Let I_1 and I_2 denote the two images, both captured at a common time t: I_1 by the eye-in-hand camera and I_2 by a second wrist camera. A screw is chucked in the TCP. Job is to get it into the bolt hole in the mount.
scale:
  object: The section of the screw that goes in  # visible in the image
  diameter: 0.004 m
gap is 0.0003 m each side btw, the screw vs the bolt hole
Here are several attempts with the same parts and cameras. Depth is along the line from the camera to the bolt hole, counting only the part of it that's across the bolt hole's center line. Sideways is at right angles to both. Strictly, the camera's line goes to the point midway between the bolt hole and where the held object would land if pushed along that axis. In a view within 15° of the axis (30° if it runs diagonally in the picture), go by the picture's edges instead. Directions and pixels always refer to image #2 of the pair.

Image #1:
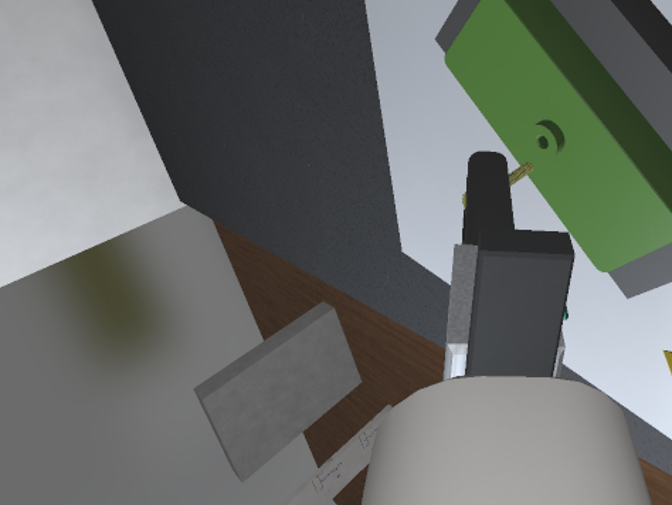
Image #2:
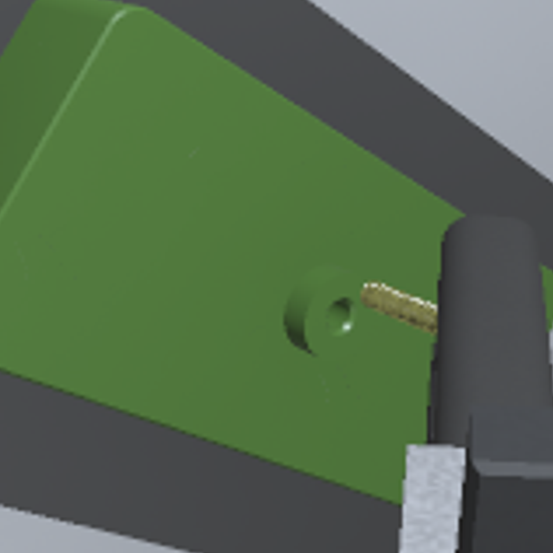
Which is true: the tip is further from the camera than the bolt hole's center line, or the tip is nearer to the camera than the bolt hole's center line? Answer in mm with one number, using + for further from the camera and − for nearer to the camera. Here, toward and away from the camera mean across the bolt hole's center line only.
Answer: -4
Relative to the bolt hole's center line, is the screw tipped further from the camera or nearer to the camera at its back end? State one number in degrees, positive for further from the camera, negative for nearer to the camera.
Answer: 0.0

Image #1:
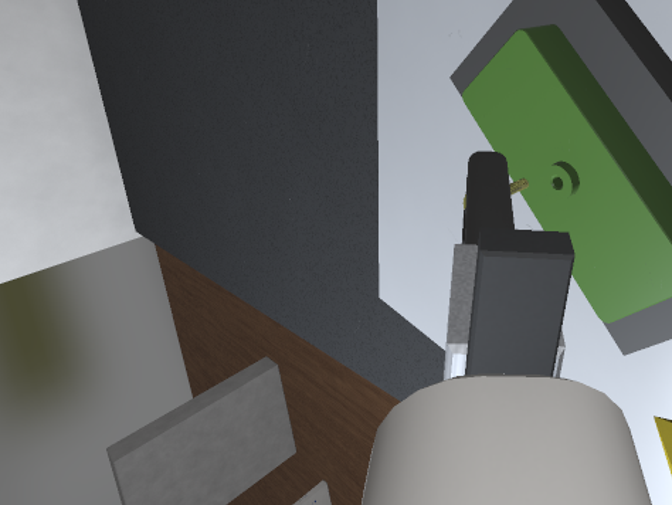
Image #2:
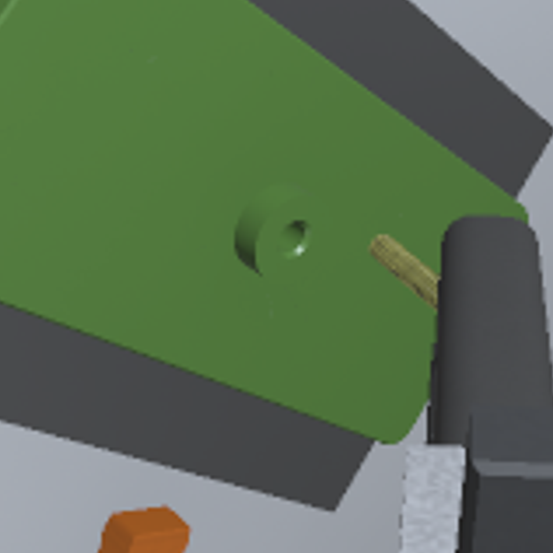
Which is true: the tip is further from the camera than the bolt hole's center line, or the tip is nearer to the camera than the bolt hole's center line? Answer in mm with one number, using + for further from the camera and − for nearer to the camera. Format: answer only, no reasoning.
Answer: 6
